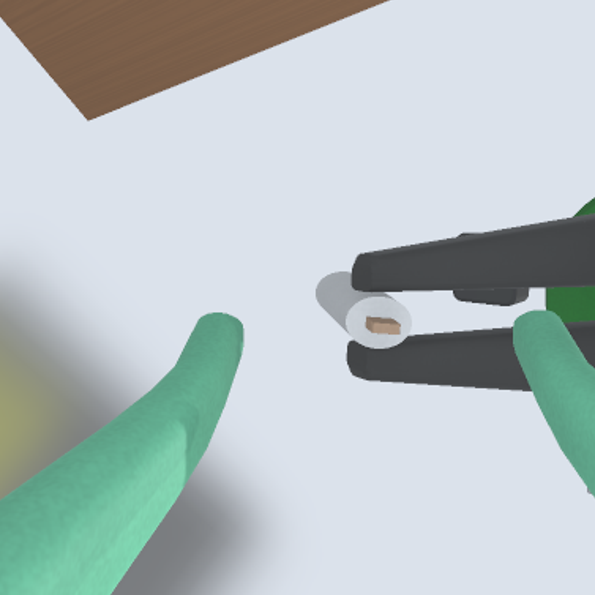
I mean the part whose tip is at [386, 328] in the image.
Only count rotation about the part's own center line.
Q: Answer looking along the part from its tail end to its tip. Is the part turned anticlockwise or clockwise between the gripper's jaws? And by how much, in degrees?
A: Anticlockwise, 2°
